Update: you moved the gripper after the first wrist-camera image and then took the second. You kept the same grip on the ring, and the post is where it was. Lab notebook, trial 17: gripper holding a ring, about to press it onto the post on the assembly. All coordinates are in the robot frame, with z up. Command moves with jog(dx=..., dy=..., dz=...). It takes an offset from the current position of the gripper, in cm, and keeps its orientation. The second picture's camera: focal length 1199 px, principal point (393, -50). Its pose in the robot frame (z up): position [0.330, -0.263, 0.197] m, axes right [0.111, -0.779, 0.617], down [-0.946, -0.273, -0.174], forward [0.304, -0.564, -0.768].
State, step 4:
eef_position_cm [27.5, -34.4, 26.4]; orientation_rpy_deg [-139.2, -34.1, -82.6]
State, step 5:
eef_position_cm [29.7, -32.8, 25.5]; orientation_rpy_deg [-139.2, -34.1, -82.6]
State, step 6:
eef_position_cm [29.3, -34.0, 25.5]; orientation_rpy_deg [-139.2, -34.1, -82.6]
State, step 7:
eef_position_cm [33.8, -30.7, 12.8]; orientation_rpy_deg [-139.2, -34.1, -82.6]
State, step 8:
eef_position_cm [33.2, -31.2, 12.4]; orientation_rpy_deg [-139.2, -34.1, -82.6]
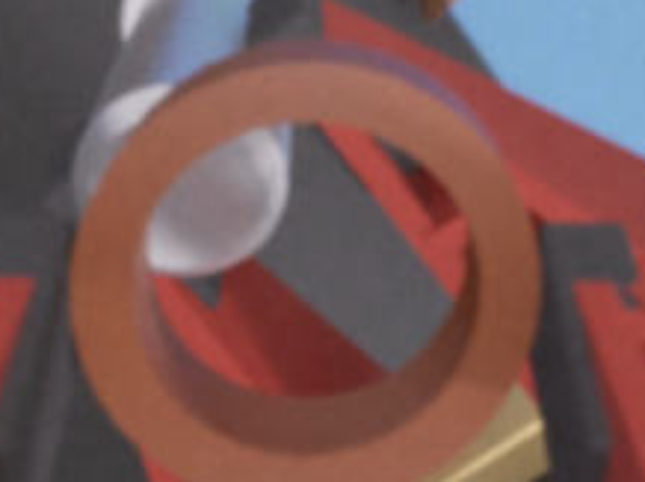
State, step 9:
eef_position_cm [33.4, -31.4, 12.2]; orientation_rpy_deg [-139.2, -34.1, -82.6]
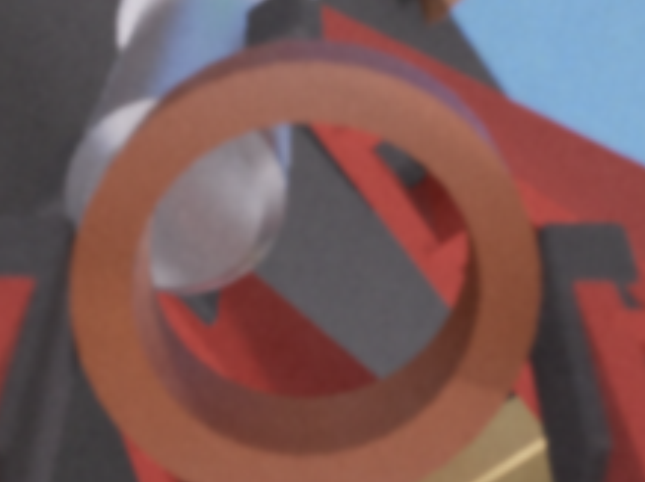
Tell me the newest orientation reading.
[-139.2, -34.1, -82.6]
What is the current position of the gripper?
[33.4, -31.4, 12.2]
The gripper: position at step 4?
[27.5, -34.4, 26.4]
